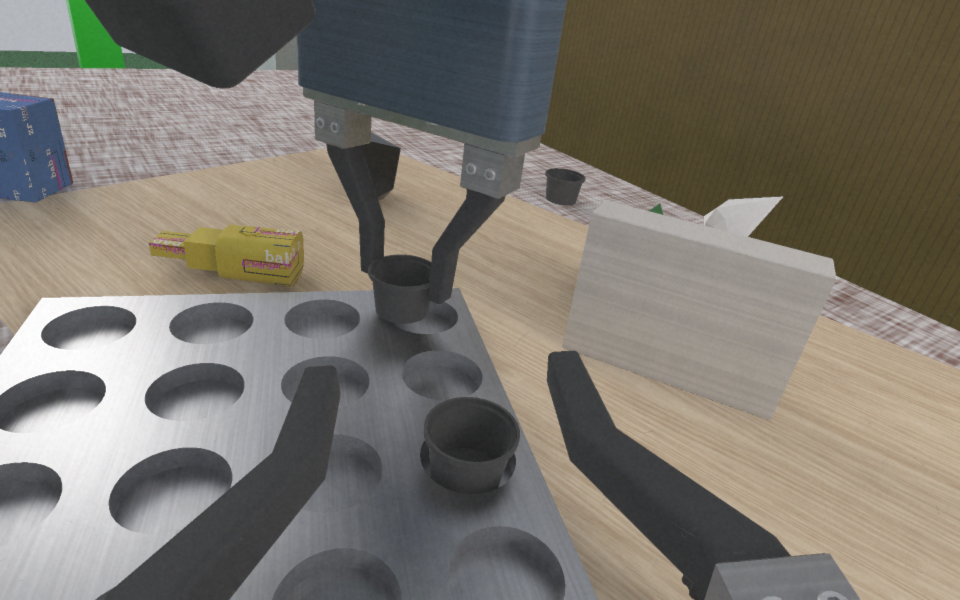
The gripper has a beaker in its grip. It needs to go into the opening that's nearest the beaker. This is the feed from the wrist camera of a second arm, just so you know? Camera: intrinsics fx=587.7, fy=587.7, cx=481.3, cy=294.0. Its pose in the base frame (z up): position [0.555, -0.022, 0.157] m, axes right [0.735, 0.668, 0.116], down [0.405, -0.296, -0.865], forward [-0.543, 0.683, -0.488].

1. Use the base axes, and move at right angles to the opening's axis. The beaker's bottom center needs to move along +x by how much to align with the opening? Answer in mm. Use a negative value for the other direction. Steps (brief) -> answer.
Move right ≈ 10.0 mm, along [0.69, 0.72, 0.00]
Move farther from the camera ≈ -0.9 mm, along [-0.72, 0.69, 0.00]
x: 10.0 × 0.69 + -0.9 × -0.72 = 7.5 mm
Answer: +7.5
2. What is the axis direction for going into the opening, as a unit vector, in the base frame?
[0.00, 0.00, -1.00]
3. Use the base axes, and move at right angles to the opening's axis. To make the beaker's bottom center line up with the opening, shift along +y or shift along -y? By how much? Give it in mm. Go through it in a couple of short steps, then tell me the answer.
Move right ≈ 10.0 mm, along [0.69, 0.72, 0.00]
Move farther from the camera ≈ -0.9 mm, along [-0.72, 0.69, 0.00]
y: 10.0 × 0.72 + -0.9 × 0.69 = 6.6 mm
Answer: +y, 6.6 mm
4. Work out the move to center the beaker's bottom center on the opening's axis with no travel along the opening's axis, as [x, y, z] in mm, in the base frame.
[7.6, 6.6, 0.0]
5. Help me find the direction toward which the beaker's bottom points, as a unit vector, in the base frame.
[0.00, 0.00, -1.00]
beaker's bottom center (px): (402, 309)
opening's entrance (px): (423, 314)
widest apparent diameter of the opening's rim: 70 px
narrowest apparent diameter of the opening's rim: 37 px
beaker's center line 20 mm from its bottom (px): (404, 271)
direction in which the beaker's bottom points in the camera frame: [-0.12, 0.87, 0.49]
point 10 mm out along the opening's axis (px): (424, 296)
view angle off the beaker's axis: 59°
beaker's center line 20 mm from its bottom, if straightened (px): (404, 271)
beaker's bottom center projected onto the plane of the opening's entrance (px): (401, 312)
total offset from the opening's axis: 10.1 mm
